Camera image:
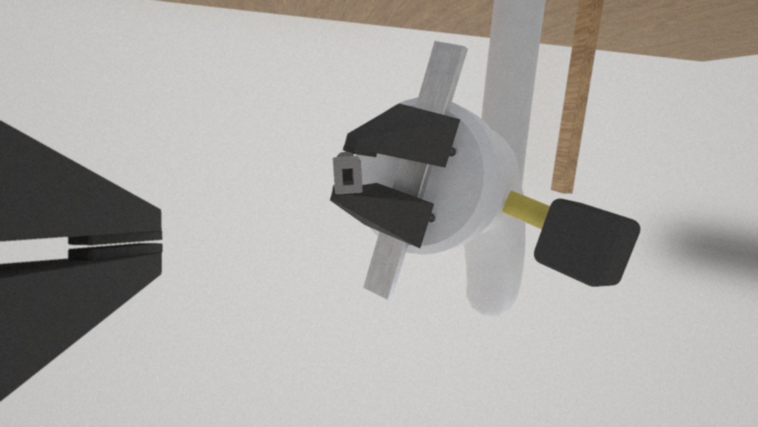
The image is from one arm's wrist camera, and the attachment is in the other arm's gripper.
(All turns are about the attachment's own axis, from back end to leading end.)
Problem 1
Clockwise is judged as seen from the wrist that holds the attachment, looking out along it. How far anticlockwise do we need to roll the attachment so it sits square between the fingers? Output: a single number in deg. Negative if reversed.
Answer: 18
